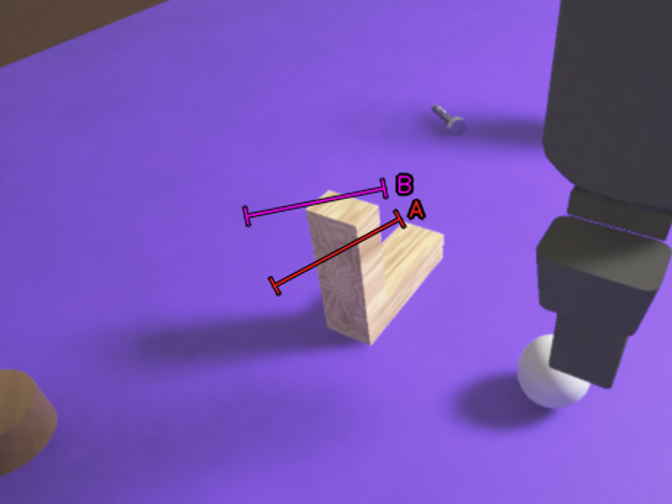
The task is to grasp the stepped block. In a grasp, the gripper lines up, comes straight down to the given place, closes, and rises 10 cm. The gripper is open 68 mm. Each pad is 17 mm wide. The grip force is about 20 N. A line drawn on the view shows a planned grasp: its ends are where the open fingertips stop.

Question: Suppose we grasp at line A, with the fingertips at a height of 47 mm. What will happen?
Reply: It's held firmly, and lifts cleanly.
